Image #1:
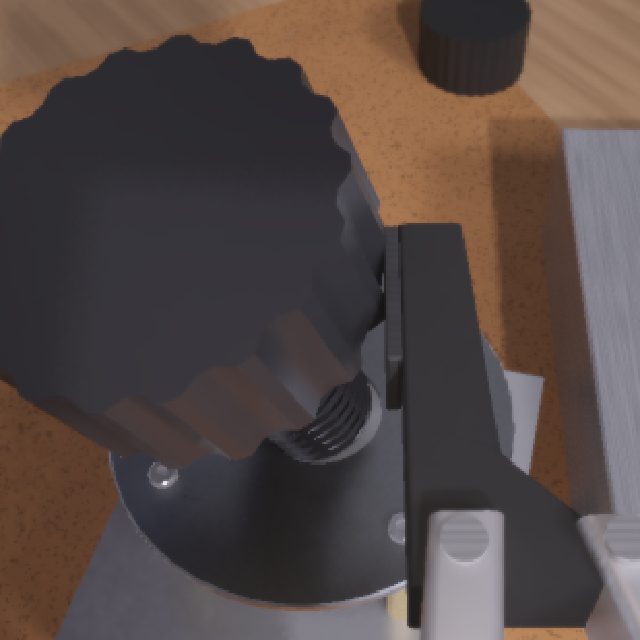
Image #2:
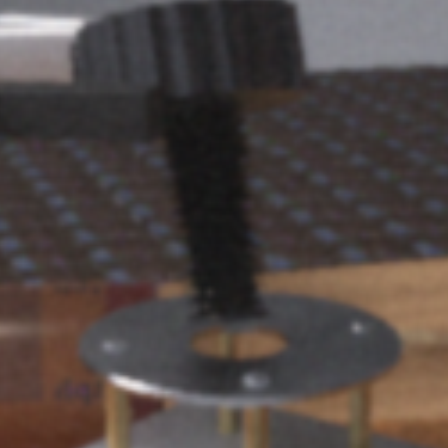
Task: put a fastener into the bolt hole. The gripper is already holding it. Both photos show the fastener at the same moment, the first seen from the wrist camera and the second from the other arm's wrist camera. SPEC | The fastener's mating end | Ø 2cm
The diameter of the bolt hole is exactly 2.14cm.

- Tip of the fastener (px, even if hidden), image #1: (317, 407)
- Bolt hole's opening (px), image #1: (320, 409)
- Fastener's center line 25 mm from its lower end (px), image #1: (267, 349)
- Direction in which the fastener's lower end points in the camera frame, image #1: [0.25, 0.43, 0.87]
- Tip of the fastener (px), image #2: (229, 321)
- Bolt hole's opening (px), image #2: (238, 340)
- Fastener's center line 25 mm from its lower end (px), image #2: (213, 205)
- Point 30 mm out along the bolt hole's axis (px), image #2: (235, 204)
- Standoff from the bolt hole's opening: 4 mm
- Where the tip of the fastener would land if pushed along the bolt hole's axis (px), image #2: (229, 339)
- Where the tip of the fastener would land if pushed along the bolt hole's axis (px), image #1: (318, 420)
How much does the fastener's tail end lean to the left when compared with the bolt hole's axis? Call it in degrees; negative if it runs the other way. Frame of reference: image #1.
15.1
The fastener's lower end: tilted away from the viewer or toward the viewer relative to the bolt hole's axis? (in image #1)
Away
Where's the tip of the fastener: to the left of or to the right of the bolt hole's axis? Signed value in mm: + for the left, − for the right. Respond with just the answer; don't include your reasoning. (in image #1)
0
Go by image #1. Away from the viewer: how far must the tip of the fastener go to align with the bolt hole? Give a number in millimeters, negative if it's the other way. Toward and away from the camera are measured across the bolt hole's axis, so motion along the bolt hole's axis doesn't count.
2
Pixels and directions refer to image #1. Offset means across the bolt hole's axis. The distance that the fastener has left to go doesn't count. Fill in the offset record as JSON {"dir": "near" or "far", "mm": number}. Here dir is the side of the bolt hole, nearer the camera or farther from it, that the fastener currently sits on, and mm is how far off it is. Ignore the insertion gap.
{"dir": "near", "mm": 2}
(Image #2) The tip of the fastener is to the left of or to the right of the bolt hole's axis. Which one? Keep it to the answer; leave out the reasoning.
Left
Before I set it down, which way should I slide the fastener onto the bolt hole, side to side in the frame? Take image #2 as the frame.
Right
